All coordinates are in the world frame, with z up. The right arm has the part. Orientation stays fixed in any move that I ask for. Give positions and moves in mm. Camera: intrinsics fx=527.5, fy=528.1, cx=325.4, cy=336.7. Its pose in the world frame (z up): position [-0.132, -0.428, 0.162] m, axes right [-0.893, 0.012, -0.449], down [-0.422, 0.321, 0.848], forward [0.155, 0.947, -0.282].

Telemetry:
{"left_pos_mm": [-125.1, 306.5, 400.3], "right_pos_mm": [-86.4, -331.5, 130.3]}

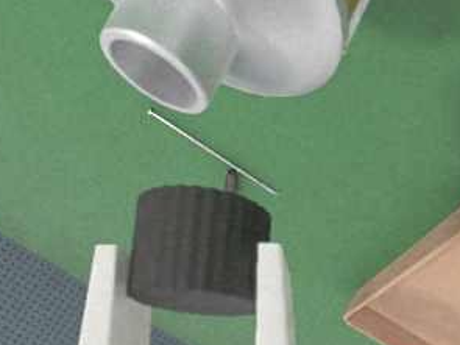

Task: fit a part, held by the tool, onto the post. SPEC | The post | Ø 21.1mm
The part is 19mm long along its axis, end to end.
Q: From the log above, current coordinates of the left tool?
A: [-125.1, 306.5, 400.3]
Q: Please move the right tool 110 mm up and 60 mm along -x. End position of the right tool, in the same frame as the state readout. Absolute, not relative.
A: [-146.4, -331.5, 240.3]
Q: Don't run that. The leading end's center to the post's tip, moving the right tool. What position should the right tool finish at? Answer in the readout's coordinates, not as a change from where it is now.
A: [-72.3, -349.2, 117.4]
